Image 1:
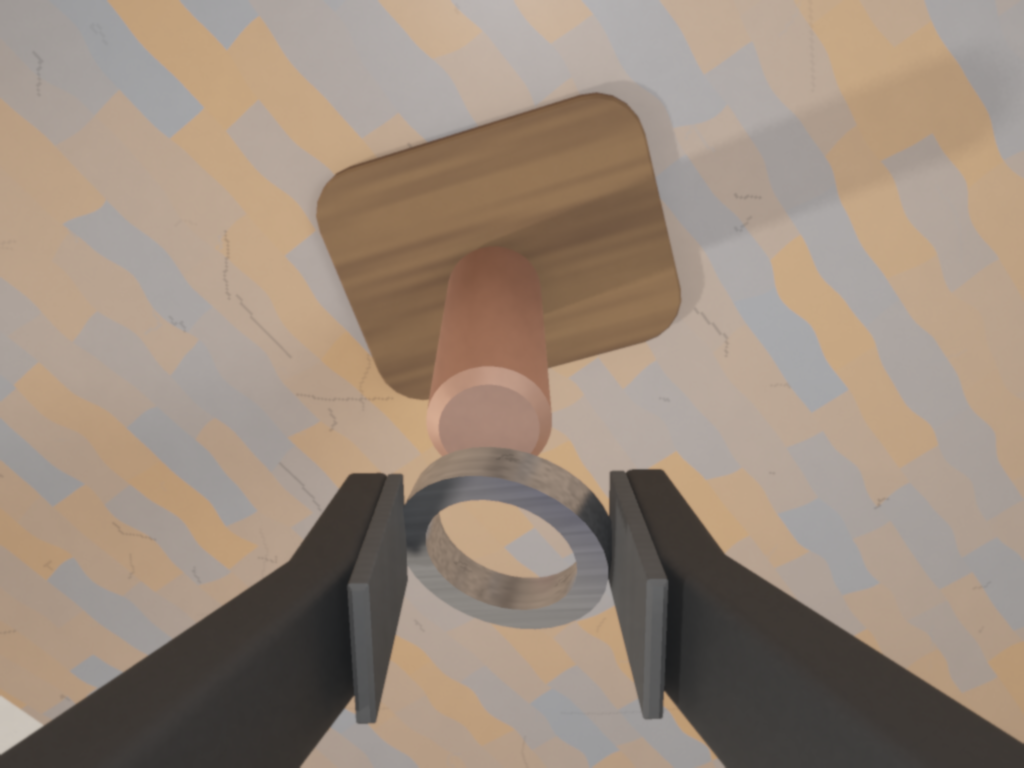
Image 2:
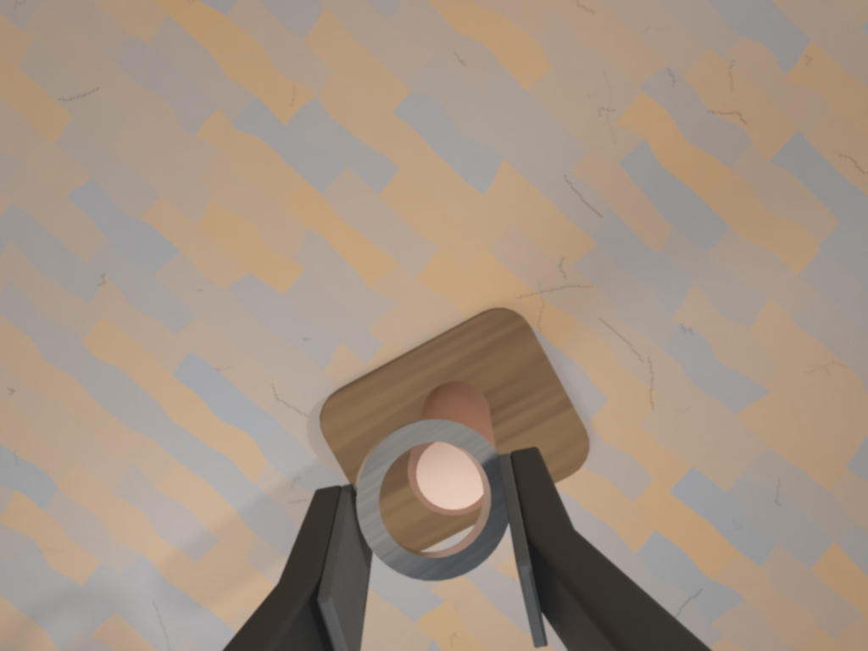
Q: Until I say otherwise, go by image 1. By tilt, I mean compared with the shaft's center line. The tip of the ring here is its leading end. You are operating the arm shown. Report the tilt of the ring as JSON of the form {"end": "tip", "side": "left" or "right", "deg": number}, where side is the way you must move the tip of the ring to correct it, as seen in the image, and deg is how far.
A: {"end": "tip", "side": "left", "deg": 14}
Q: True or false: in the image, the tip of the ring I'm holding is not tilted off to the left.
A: True
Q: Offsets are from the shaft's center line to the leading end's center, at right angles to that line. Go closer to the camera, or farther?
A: Closer.
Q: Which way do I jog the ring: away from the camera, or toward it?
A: toward
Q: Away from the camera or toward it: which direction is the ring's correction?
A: Toward the camera.
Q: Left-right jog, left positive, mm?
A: 3 mm
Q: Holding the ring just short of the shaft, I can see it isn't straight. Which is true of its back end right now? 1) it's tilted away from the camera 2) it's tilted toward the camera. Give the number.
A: 1
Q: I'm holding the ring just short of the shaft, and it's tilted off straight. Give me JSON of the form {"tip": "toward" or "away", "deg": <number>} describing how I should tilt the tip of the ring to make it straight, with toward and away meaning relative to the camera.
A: {"tip": "away", "deg": 10}
